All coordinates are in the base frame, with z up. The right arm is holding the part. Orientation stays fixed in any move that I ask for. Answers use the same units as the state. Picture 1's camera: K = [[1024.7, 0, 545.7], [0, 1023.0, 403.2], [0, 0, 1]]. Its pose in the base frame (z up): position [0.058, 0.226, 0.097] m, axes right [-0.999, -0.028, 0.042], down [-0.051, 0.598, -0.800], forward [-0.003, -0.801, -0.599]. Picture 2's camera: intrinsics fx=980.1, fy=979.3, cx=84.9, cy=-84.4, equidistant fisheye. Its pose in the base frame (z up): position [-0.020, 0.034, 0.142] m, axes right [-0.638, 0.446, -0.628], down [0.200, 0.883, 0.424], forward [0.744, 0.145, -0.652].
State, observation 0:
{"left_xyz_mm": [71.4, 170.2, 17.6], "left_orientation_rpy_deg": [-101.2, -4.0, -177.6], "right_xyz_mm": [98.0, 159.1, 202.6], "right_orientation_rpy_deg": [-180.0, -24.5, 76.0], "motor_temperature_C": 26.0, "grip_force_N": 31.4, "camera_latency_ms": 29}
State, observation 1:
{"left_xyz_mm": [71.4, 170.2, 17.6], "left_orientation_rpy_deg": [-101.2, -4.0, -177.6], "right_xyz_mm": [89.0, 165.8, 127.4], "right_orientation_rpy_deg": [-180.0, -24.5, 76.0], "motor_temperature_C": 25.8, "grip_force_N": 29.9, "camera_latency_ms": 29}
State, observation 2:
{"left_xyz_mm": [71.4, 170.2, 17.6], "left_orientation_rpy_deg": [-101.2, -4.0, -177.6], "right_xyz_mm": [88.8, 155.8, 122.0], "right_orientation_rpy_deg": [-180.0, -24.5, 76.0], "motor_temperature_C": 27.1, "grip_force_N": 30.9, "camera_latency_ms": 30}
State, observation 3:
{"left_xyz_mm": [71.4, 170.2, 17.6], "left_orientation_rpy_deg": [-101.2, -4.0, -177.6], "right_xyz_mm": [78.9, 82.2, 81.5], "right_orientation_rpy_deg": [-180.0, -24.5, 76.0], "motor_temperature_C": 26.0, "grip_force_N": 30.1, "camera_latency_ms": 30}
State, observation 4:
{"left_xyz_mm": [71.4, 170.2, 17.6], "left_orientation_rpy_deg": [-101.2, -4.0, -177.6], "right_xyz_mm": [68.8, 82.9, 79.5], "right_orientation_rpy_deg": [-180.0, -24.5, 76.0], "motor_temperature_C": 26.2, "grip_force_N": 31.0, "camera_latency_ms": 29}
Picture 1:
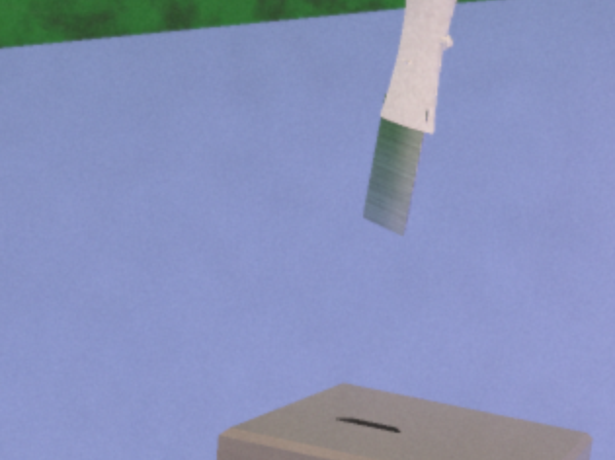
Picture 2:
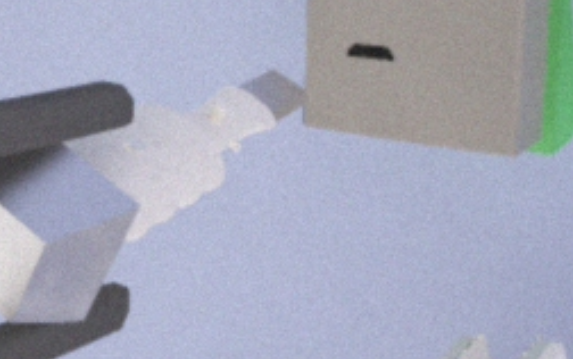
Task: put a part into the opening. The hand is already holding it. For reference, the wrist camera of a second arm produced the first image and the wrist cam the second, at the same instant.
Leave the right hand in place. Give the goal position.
[68.8, 82.9, 79.5]
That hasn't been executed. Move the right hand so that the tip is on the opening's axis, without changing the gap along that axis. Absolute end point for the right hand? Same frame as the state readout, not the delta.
[68.1, 81.6, 78.8]
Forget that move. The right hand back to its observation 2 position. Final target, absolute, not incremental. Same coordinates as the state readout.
[88.8, 155.8, 122.0]
